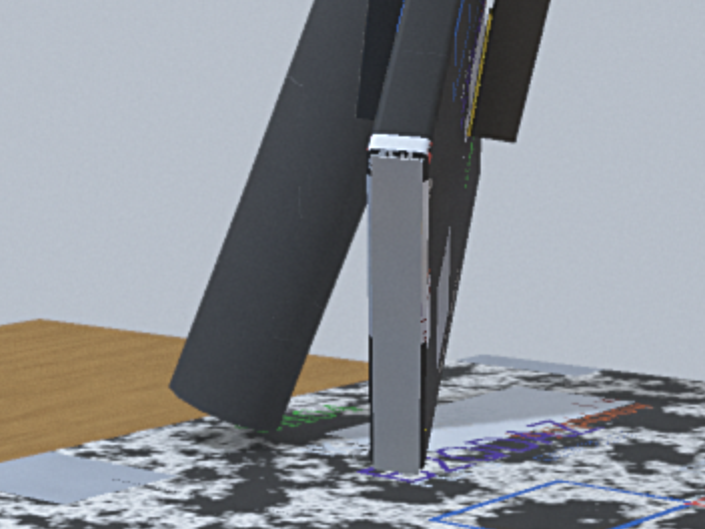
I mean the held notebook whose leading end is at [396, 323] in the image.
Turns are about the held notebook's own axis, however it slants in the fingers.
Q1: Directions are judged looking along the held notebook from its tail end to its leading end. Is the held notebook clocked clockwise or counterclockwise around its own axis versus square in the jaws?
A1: clockwise
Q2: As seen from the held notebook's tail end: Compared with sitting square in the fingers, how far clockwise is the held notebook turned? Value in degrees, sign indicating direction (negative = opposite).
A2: 7
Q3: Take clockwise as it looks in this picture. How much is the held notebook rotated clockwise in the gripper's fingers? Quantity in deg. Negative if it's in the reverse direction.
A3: -7
